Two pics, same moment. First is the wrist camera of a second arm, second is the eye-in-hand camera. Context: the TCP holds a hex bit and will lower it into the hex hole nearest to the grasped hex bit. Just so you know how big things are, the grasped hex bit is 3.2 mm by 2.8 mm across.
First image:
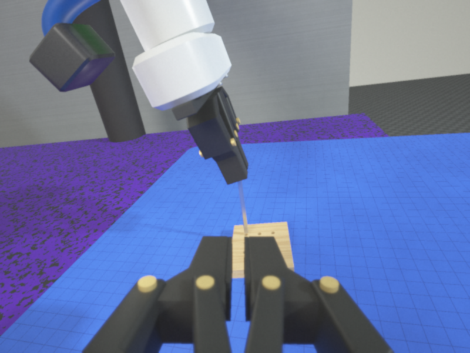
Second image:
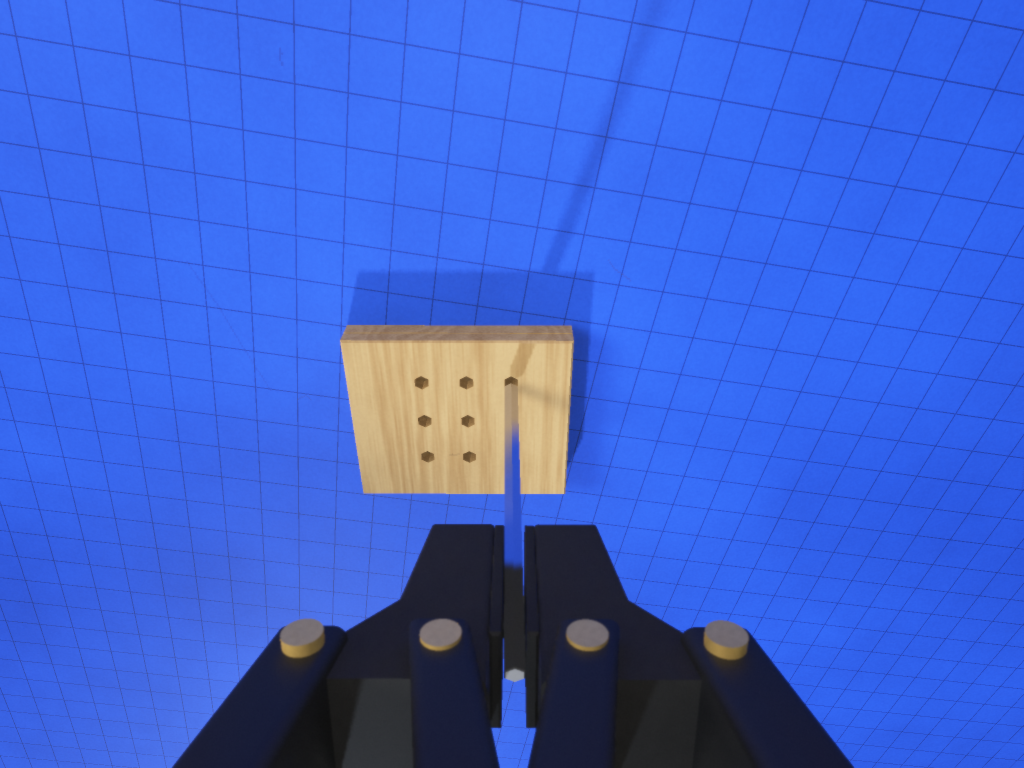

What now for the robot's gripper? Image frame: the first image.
It's lined up and straight, so slide it straight in.
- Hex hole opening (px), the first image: (246, 234)
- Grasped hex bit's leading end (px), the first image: (246, 232)
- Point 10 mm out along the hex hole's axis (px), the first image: (244, 223)
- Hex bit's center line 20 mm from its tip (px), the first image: (243, 210)
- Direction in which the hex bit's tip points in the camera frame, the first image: [0.12, 0.90, 0.42]
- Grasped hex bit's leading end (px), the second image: (511, 389)
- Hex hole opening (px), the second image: (511, 383)
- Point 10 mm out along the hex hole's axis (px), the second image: (510, 408)
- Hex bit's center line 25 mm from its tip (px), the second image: (512, 463)
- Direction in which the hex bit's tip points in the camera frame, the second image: [-0.01, -0.54, 0.84]
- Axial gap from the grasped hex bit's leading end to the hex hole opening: 2 mm
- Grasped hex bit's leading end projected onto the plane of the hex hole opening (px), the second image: (511, 384)
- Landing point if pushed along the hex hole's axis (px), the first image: (246, 234)
